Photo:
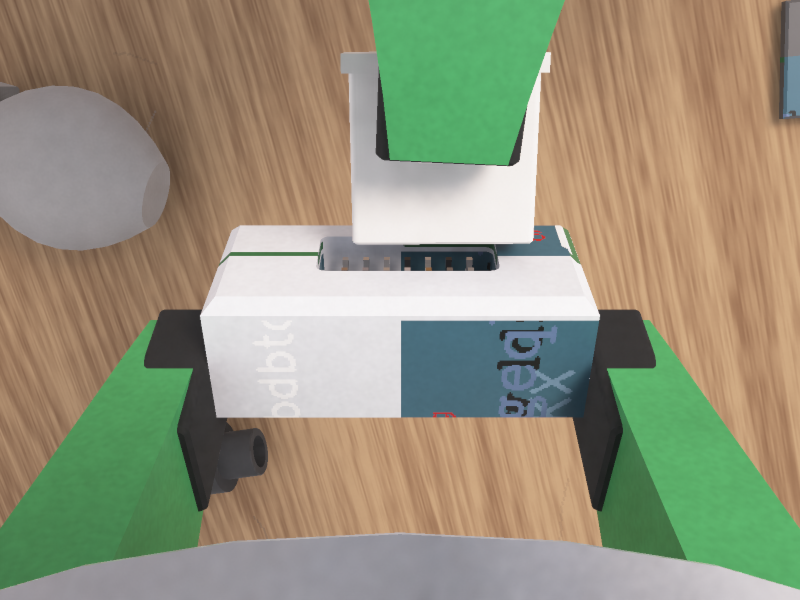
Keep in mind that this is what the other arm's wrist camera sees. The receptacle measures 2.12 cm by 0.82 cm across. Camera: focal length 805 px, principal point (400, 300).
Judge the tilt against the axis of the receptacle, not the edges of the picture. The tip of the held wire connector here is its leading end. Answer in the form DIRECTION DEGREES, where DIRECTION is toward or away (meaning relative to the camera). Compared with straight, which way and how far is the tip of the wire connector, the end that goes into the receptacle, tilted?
toward 15

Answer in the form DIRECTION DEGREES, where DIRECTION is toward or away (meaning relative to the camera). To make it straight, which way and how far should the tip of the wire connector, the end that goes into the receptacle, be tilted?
away 15

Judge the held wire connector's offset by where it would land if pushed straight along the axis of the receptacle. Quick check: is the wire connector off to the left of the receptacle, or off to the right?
It's off to the right.

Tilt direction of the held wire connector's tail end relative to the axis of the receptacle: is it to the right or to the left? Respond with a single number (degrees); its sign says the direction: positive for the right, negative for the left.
-1

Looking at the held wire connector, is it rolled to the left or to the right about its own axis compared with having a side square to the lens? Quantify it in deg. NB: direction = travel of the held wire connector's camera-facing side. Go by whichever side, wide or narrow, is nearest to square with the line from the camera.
3 degrees right

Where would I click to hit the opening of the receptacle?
(407, 252)

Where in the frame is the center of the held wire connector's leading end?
(441, 236)

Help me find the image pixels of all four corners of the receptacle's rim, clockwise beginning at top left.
(321, 236), (493, 236), (500, 270), (315, 270)

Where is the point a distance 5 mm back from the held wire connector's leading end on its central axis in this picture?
(442, 194)

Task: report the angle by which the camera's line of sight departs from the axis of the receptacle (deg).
60

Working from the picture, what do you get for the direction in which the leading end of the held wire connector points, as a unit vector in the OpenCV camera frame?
[0.01, 0.95, 0.32]

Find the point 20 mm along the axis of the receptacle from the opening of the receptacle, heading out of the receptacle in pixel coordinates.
(408, 87)

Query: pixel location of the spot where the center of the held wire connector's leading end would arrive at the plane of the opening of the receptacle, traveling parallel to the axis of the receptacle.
(441, 253)

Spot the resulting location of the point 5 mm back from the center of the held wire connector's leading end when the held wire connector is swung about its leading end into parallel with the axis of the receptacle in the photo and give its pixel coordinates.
(442, 198)
